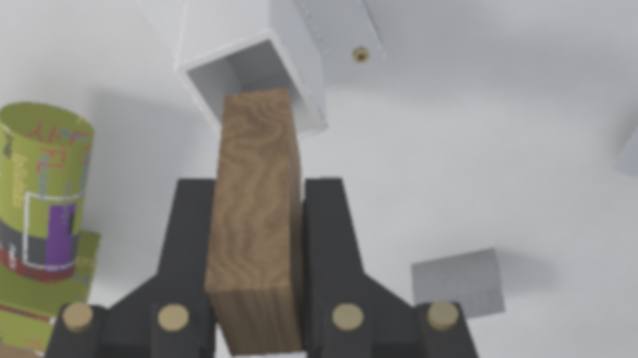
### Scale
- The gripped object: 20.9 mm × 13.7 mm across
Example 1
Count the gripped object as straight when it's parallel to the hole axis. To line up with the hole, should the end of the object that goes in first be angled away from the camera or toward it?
toward
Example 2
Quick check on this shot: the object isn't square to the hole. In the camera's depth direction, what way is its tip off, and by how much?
Away from the camera, 1.8°
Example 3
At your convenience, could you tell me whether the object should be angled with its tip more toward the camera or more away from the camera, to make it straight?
Toward
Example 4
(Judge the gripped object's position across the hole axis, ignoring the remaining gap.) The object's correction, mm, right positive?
-2.4 mm
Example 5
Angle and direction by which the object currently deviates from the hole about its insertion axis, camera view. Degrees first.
15.4° clockwise
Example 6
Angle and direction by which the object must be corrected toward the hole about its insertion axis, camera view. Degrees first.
15.4° counterclockwise
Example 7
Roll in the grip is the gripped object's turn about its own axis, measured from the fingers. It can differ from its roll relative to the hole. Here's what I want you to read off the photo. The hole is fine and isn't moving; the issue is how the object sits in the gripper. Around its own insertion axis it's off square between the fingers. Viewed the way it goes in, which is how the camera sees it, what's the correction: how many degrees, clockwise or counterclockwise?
9.3 degrees clockwise
